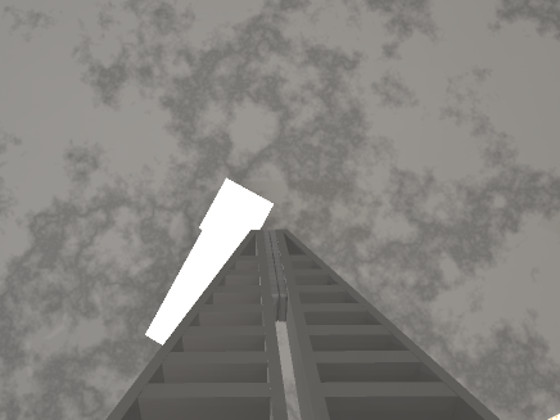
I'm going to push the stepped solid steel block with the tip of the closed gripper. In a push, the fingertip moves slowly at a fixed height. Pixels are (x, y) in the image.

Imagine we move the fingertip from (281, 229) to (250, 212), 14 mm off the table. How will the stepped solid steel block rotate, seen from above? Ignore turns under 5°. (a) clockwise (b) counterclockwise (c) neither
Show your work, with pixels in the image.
In the image, it goes mostly left.
The center of mass is at (223, 237).
The push's line passes above the center of mass.
Pushing left, above the center of mass, turns it counterclockwise.
Answer: b
